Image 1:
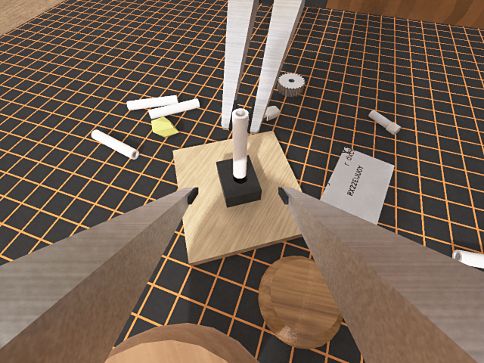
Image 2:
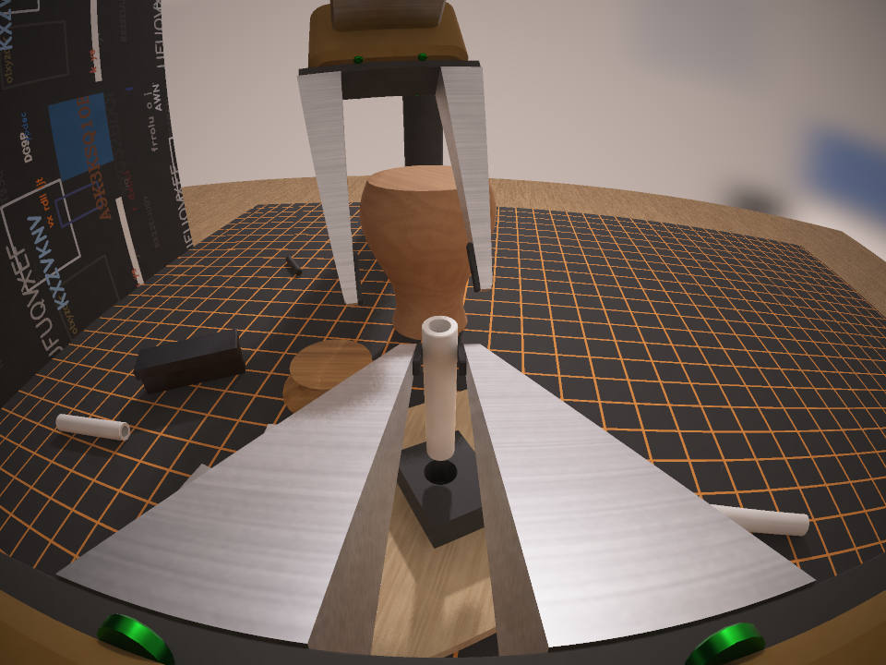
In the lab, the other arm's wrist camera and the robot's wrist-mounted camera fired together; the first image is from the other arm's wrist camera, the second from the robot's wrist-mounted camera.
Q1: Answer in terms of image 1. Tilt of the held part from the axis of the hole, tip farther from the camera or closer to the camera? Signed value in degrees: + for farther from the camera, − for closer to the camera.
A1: -5

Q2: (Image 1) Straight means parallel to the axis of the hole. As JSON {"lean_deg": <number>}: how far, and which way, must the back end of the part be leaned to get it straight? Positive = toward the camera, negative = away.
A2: {"lean_deg": 5}

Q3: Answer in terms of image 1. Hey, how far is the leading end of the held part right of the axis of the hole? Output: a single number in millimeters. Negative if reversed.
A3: -1

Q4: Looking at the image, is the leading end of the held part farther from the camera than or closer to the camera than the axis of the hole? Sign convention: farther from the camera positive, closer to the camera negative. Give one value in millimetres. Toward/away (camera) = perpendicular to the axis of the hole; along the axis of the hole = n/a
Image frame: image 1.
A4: -3

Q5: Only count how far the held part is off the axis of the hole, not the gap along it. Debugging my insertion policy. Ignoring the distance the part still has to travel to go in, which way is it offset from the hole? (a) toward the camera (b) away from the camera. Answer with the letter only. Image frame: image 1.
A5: a

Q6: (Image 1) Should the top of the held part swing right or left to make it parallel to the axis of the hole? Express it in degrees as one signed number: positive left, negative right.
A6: 1

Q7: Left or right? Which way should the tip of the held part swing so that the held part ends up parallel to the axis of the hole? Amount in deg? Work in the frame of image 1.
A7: 1° right
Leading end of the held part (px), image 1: (239,173)
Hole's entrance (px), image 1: (240,177)
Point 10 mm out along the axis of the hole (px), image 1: (240,170)
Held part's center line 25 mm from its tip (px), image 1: (240,153)
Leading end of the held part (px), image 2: (440,449)
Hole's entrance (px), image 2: (440,471)
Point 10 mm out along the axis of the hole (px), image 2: (440,455)
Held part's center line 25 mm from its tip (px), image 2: (440,408)
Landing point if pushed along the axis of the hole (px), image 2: (440,466)
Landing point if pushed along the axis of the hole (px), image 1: (239,180)
